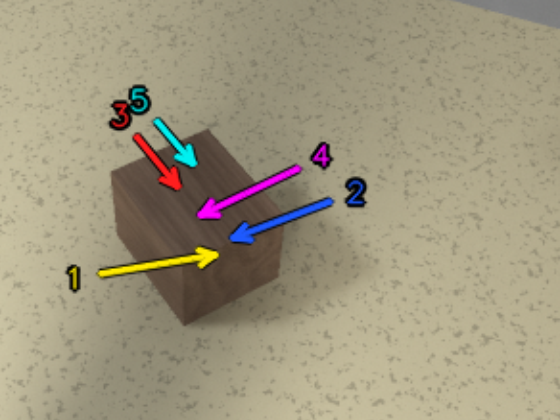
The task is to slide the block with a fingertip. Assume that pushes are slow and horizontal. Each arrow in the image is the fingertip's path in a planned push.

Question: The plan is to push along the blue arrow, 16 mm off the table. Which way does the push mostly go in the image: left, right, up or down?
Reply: left

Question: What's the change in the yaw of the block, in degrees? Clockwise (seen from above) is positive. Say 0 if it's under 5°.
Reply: 8
